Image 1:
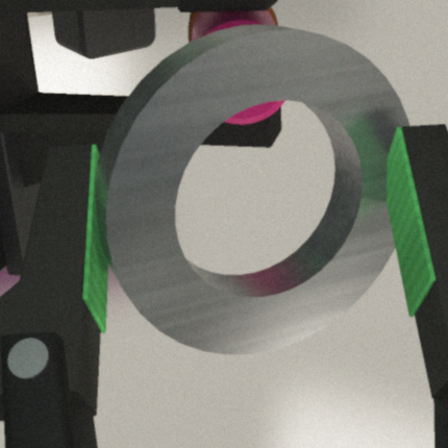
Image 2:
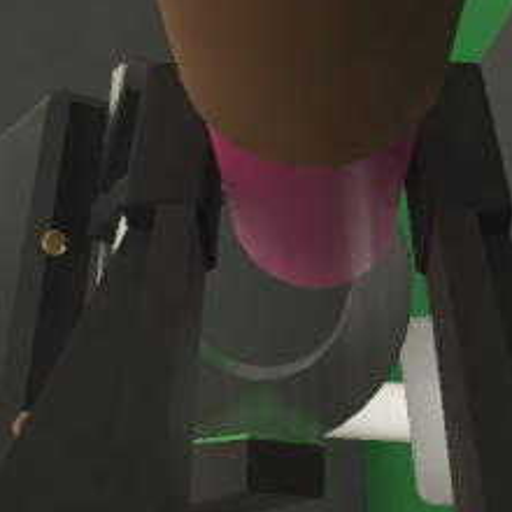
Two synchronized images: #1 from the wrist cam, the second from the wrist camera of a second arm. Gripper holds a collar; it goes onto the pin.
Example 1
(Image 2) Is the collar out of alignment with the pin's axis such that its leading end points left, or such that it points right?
Left
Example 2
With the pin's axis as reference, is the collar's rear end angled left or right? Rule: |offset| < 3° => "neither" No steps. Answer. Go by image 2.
Right
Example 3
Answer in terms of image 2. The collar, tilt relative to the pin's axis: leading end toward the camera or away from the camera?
Toward
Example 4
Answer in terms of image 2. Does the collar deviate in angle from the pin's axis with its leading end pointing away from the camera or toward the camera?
Toward
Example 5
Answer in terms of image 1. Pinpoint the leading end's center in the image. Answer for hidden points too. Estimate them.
[250, 185]
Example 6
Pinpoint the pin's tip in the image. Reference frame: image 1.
[242, 75]
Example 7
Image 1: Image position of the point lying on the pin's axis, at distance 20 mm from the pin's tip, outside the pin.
[248, 104]
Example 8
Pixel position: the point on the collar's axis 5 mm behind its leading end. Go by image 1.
[265, 196]
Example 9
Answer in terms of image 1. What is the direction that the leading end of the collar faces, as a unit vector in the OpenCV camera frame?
[-0.37, -0.28, 0.89]
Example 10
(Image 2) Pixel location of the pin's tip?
[313, 205]
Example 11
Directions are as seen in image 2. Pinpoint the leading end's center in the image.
[257, 277]
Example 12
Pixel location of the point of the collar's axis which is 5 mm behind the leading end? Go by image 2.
[260, 272]
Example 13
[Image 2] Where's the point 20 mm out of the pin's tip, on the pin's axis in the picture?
[313, 249]
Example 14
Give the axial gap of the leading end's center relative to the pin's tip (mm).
33.4
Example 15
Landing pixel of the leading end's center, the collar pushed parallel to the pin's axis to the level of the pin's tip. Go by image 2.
[242, 210]
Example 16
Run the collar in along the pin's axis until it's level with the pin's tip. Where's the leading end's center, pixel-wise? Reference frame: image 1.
[240, 120]
